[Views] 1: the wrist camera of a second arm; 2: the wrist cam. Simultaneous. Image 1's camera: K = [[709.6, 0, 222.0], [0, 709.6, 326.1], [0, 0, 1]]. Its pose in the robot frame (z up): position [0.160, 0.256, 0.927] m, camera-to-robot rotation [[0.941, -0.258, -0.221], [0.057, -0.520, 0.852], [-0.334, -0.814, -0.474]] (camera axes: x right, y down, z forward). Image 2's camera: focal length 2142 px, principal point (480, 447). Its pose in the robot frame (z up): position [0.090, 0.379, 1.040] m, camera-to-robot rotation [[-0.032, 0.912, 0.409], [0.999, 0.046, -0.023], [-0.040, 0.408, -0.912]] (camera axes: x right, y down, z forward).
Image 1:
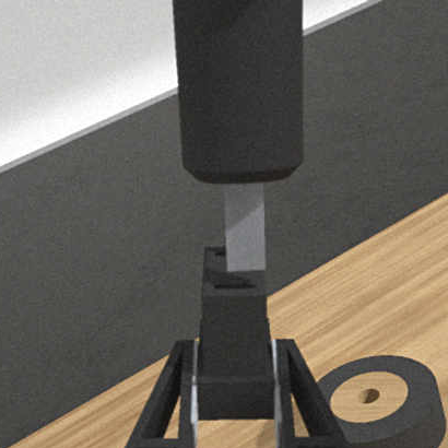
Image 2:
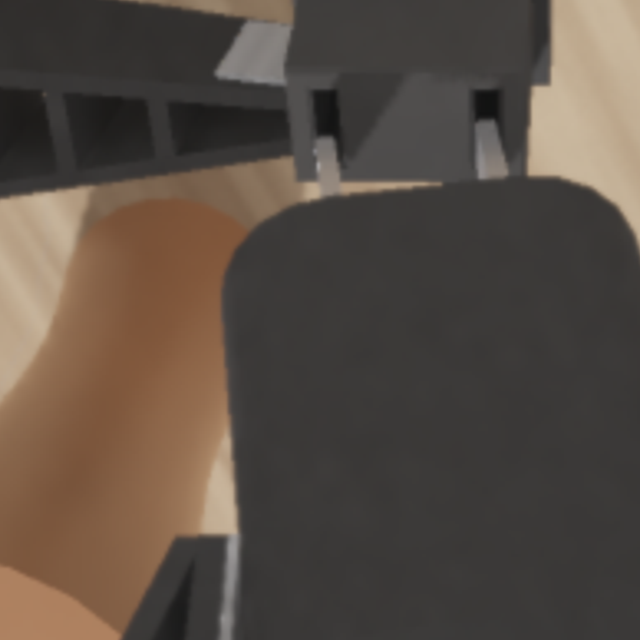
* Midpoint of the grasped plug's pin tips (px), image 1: (245, 260)
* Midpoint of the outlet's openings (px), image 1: (233, 268)
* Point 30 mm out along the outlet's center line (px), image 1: (230, 93)
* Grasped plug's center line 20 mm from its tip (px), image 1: (241, 143)
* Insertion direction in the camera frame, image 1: [0.02, 0.85, 0.52]
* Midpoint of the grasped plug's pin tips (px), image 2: (406, 160)
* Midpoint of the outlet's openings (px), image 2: (407, 128)
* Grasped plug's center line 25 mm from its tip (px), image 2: (444, 355)
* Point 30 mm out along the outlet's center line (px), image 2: (375, 375)
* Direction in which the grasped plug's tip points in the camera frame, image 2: [-0.13, -0.65, 0.75]
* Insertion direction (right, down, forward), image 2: [0.05, -0.67, 0.74]
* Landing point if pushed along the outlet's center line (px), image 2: (407, 150)
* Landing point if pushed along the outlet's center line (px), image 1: (245, 268)
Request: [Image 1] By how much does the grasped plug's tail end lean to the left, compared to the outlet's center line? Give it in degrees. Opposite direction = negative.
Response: 1.4
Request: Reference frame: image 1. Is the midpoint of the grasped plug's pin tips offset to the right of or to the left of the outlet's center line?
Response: Right
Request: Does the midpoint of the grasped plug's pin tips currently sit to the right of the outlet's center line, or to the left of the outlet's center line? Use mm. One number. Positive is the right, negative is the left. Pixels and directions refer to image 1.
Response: 2
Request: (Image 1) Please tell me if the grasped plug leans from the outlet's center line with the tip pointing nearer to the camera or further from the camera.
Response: Nearer
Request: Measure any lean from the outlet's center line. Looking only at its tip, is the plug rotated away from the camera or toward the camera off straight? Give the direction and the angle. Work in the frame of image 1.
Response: Toward the camera, 10.5°
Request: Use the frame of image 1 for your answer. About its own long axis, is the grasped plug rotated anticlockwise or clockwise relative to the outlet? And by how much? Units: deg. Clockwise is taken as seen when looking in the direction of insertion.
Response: 0.1 degrees anticlockwise
